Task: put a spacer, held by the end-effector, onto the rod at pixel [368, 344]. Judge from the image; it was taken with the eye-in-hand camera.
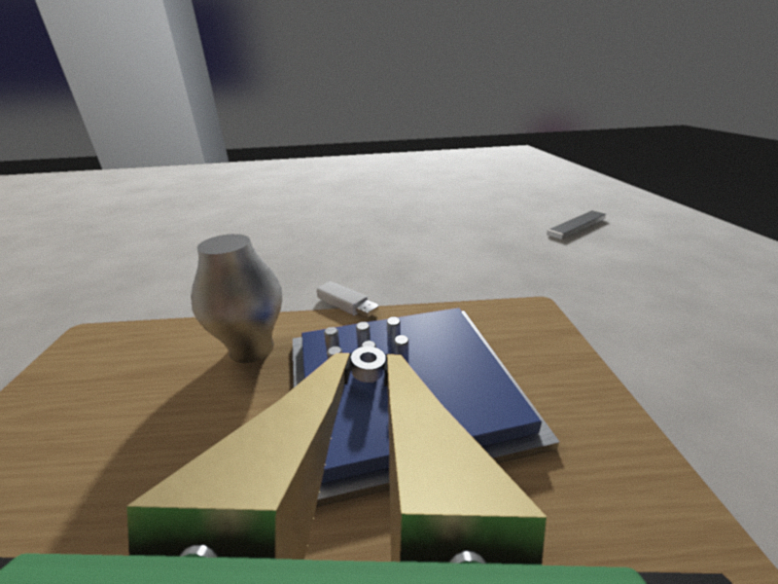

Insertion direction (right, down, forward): [0.02, 0.86, 0.51]
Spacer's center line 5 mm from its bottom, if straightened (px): [366, 362]
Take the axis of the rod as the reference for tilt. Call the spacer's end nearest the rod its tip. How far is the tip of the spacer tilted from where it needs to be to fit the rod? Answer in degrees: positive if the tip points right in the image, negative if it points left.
-6°
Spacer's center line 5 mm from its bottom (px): [368, 362]
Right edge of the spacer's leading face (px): [383, 371]
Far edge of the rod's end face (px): [368, 341]
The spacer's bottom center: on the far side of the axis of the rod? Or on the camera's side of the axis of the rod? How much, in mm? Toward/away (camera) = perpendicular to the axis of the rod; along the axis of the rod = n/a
Camera's side, 21 mm
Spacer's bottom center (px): [367, 371]
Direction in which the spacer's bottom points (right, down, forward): [-0.07, 0.87, 0.49]
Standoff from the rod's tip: 2 mm
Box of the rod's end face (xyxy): [362, 341, 374, 348]
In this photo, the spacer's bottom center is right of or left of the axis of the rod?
Left
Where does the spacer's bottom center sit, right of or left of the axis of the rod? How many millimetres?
Left, 1 mm
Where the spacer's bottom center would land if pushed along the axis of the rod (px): [367, 374]
